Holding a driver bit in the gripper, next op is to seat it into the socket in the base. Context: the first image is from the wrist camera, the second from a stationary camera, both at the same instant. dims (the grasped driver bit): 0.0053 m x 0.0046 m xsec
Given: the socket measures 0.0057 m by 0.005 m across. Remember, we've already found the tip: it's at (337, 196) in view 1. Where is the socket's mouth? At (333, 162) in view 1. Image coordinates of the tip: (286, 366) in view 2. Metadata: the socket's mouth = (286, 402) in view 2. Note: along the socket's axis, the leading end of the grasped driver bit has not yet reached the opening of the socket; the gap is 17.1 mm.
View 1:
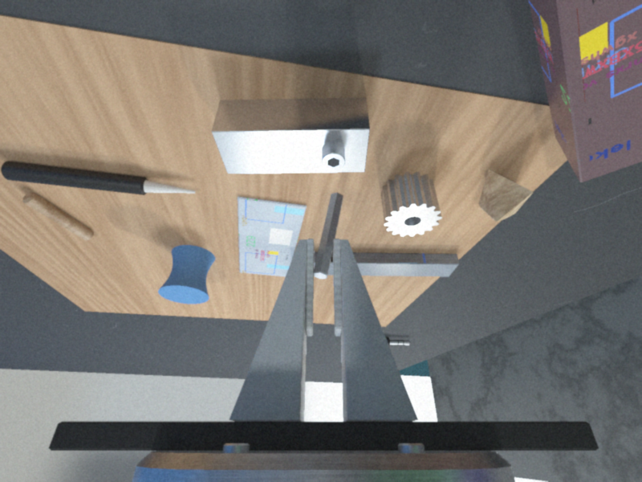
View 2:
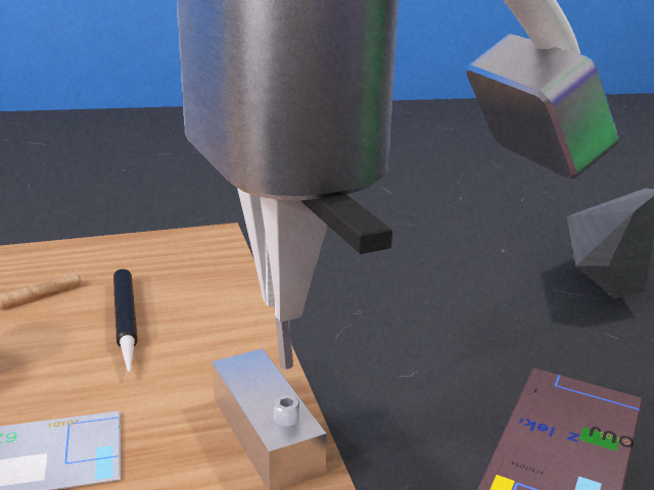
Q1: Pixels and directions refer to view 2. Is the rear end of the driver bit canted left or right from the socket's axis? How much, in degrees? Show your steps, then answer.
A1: Tip at (286, 366)
10 mm back along its center line: (284, 341)
If it were straight, that would be at (286, 343)
The difference has a component of 2.3 px left
At about 2.77 px/mm, that's 2.3 / 2.77 = 0.8 mm
Its rear end leans asin(0.8 / 10) = 5° that way, so its tip points right
So: Left, 5°

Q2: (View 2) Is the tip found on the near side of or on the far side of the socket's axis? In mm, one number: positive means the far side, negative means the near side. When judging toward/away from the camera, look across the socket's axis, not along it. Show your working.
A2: View 2: tip at (286, 366), socket at (286, 402)
View 1: tip at (337, 196), socket at (333, 162)
Let g be the gap along the axis, d the offset away from view 2's camera, and s the offset to the right in view 2
s ≈ 0.1 mm
In view 2 it looks 12.8 mm out along the axis: 0.79 g + 0.61 d = 12.8
In view 1 it looks 1.2 mm across the axis (right is positive): -0.9 d + 0.43 s = 1.2
Solving: g = 17.2 mm, d = -1.3 mm
So: -1.3

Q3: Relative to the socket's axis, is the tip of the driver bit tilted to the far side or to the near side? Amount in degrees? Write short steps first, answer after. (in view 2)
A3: Tip at (286, 366)
10 mm back along its center line: (284, 341)
If it were straight, that would be at (286, 343)
The difference has a component of 2.6 px to the far side
At about 1.54 px/mm, that's 2.6 / 1.54 = 1.7 mm
Its rear end leans asin(1.7 / 10) = 10° that way, so its tip points to the near side
So: Near side, 10°

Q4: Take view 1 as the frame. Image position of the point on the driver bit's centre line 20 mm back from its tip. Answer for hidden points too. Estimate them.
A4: (327, 240)

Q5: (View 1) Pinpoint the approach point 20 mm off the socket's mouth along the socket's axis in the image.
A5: (334, 201)

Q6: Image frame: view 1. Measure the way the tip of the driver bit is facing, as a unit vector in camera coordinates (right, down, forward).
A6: [0.19, -0.84, 0.50]

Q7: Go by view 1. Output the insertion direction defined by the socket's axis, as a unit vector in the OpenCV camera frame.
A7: [0.00, -0.85, 0.52]

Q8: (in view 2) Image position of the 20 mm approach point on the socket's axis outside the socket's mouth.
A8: (286, 358)

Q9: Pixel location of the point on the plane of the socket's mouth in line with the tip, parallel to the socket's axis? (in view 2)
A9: (286, 404)

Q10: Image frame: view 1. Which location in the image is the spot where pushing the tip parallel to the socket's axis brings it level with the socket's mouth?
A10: (336, 163)
